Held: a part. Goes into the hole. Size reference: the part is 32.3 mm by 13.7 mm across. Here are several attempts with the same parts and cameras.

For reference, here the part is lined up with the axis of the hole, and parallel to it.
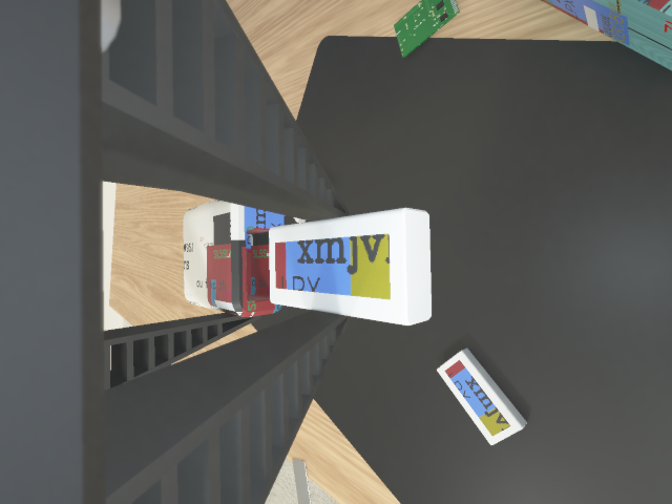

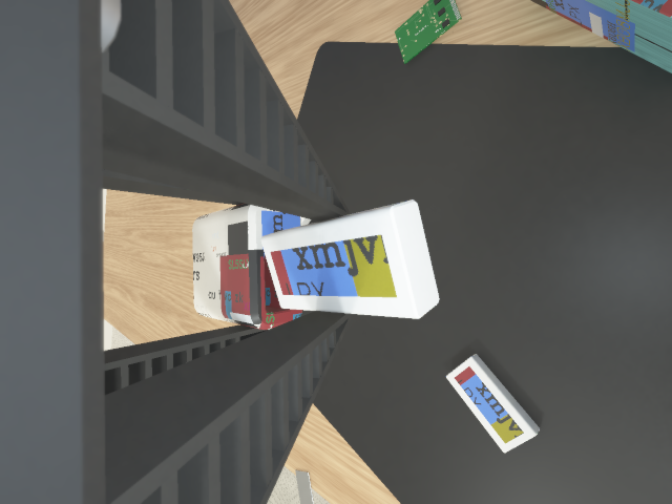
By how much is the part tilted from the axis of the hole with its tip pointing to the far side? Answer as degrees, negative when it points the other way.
2
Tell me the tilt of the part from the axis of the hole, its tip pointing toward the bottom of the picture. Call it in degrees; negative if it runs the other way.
2
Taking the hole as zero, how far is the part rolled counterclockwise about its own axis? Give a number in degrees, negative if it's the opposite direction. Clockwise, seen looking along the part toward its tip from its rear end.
16
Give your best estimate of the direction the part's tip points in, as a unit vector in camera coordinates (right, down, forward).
[-0.68, 0.08, 0.73]

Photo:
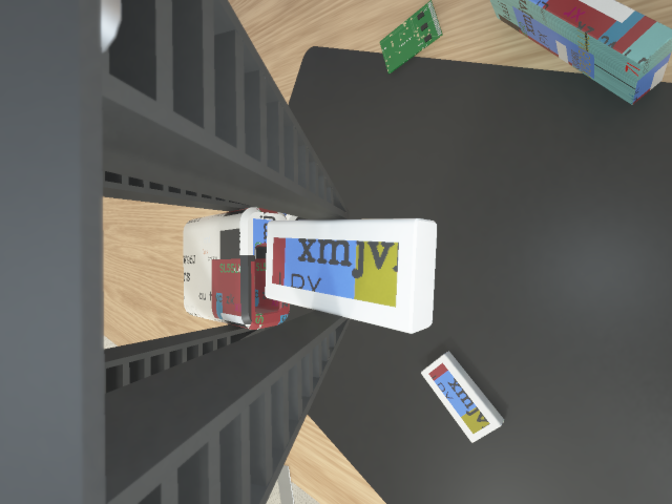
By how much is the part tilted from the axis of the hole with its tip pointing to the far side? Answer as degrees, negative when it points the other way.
0
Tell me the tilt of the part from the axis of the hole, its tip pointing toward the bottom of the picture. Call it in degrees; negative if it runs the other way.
-5
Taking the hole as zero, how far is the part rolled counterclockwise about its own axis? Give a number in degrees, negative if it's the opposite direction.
0
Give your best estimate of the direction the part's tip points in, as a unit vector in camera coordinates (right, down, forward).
[-0.74, -0.05, 0.67]

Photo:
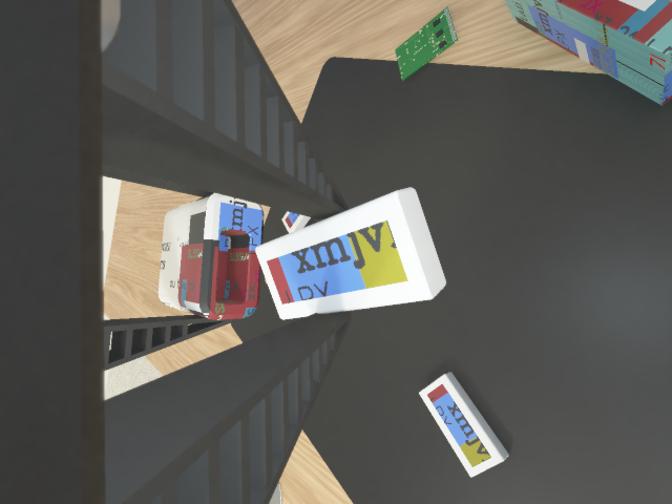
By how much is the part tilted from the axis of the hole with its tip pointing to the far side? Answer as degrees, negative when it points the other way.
-4
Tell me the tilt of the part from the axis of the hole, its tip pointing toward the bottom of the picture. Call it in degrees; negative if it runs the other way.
12
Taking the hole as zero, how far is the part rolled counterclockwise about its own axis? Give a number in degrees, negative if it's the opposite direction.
21
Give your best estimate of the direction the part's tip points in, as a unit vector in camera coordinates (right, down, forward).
[-0.73, 0.22, 0.64]

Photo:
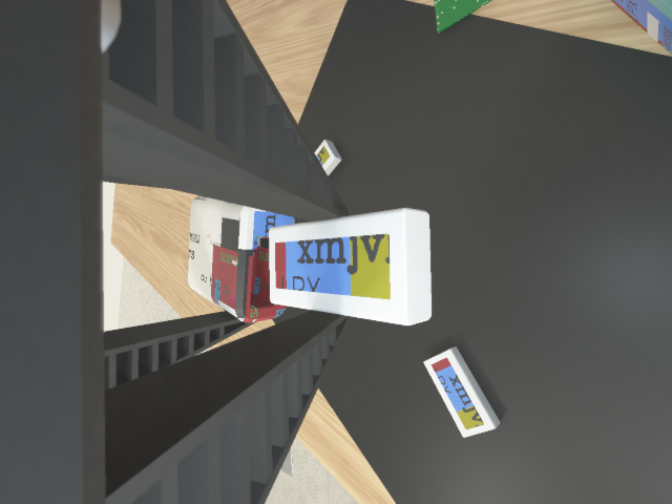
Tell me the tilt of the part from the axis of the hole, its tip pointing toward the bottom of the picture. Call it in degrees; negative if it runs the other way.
10
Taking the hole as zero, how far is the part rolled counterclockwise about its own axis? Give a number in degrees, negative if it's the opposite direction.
-1
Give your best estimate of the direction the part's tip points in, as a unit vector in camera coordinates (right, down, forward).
[-0.69, 0.02, 0.72]

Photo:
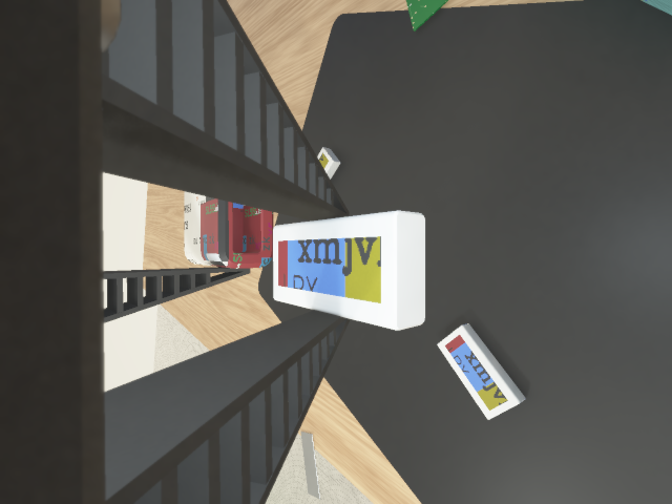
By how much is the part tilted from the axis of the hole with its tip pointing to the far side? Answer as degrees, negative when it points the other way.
0
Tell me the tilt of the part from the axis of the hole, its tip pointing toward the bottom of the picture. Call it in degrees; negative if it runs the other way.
0
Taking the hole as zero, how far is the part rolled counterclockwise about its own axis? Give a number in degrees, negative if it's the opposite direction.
0
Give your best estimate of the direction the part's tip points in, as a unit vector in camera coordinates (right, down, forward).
[-0.63, 0.00, 0.78]

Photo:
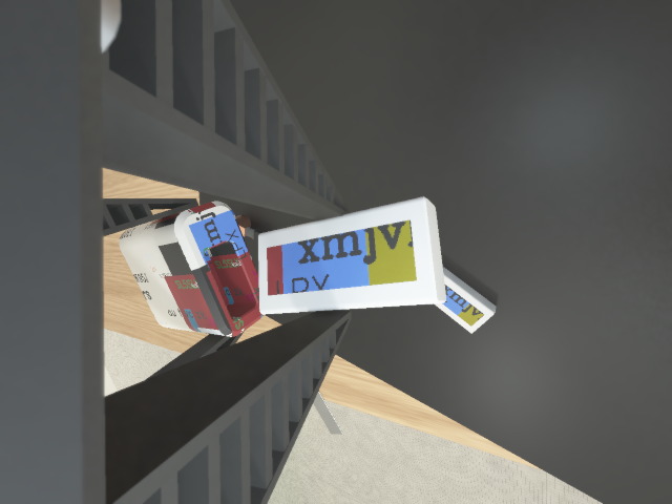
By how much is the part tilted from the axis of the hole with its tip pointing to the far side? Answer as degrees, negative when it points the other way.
-9
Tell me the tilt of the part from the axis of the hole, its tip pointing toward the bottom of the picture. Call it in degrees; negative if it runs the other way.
4
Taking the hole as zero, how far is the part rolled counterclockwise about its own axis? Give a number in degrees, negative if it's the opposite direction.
-29
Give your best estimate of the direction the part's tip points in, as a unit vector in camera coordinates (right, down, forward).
[-0.86, 0.14, 0.49]

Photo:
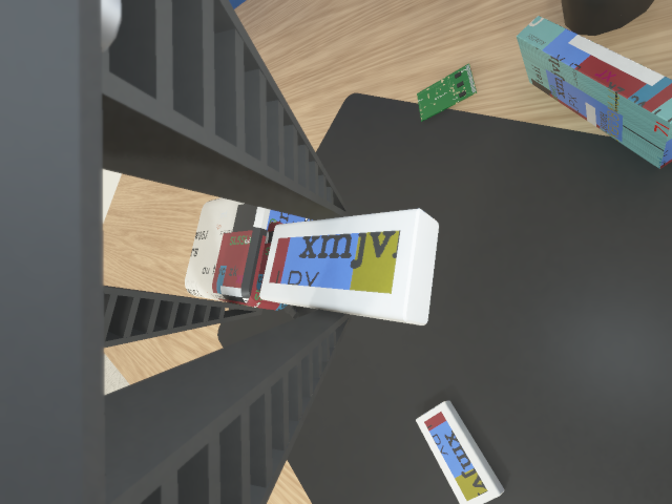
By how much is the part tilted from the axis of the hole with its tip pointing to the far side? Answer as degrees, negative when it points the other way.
0
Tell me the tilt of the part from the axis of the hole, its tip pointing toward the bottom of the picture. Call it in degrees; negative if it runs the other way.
0
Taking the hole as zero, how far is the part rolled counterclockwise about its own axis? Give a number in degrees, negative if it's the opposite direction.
-2
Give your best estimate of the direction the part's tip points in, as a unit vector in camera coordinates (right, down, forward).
[-0.73, 0.01, 0.68]
